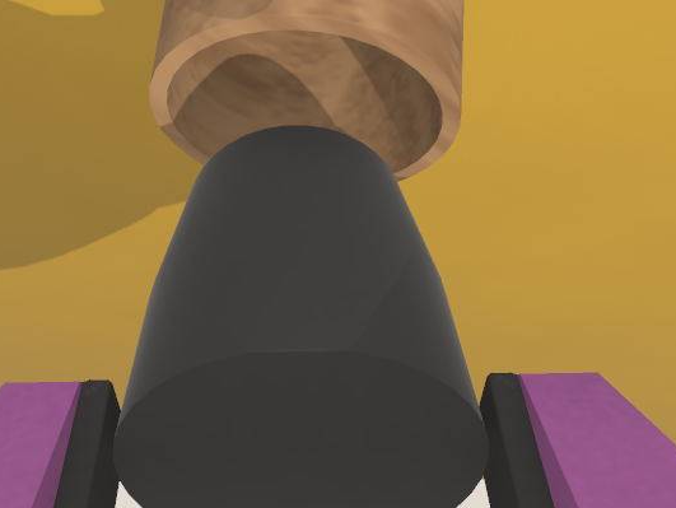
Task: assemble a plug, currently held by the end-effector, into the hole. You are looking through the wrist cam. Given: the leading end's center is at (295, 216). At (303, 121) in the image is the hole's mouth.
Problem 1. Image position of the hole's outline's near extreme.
(312, 31)
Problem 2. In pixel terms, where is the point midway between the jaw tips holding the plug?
(298, 401)
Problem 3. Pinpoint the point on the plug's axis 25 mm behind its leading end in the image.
(299, 416)
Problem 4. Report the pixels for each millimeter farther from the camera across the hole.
5.5
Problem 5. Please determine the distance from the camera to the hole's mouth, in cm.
7.8 cm
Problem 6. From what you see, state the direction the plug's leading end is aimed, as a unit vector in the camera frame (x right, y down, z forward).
[0.00, -0.72, 0.69]
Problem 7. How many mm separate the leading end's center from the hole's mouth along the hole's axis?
8.2 mm
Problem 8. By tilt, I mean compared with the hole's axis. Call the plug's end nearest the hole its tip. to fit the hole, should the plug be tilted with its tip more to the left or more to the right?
right
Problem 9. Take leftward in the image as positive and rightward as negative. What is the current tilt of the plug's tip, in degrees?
4°
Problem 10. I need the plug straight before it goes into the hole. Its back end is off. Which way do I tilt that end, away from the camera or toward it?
Away from the camera.
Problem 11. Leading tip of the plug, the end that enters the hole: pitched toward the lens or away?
Away
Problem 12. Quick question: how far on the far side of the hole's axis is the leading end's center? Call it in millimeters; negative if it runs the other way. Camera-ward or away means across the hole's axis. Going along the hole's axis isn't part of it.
+5.0
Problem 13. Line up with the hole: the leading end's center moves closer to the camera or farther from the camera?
closer
